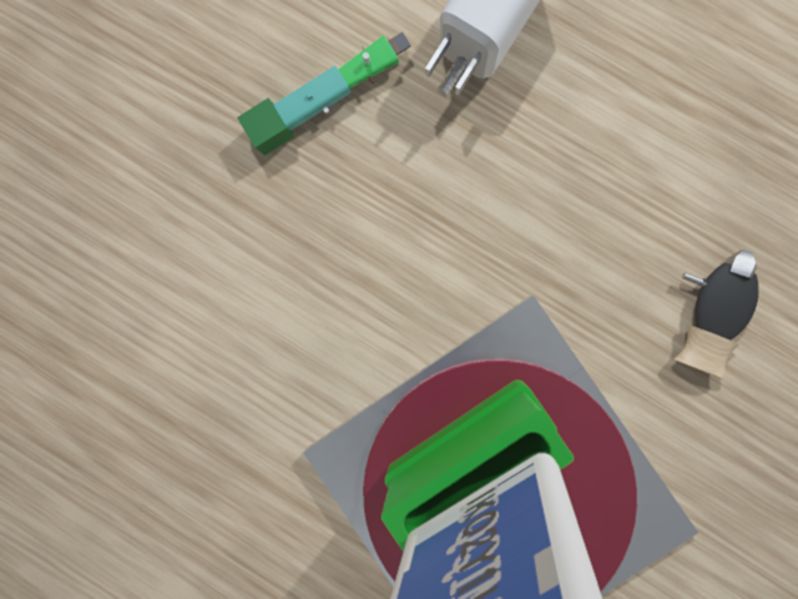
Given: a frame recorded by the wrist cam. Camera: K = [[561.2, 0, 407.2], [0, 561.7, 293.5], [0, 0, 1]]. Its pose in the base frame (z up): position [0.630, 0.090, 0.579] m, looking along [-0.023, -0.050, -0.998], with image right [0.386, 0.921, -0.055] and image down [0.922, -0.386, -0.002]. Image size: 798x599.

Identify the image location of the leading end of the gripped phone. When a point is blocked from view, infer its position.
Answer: (481, 506)

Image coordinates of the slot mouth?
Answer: (476, 488)

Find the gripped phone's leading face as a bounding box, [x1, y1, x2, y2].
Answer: [411, 456, 555, 553]

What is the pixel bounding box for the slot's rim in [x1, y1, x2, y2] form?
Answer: [405, 434, 548, 541]

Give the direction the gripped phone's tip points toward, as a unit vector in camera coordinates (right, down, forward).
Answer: [0.14, -0.07, 0.99]

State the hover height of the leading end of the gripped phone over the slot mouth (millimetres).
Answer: 8 mm

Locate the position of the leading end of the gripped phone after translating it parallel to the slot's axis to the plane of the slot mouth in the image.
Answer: (479, 495)

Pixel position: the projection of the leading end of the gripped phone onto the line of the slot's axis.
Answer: (478, 497)

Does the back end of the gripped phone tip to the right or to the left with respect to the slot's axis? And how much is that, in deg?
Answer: Left, 5.8°

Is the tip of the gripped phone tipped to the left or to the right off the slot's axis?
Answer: Right

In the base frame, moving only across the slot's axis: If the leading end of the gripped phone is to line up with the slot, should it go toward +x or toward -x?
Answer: -x

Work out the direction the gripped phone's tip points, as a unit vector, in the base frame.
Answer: [-0.03, 0.11, -0.99]

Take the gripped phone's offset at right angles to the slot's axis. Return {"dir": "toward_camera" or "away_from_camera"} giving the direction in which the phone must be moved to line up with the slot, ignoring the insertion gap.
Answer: {"dir": "toward_camera"}

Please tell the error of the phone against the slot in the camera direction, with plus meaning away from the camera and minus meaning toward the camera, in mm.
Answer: +2 mm

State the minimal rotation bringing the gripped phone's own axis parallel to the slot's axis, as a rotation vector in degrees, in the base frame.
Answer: [-6, -2, 0]

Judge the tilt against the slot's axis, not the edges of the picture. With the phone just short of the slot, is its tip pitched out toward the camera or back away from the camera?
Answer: Out toward the camera

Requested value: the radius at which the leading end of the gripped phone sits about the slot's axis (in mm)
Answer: 2 mm
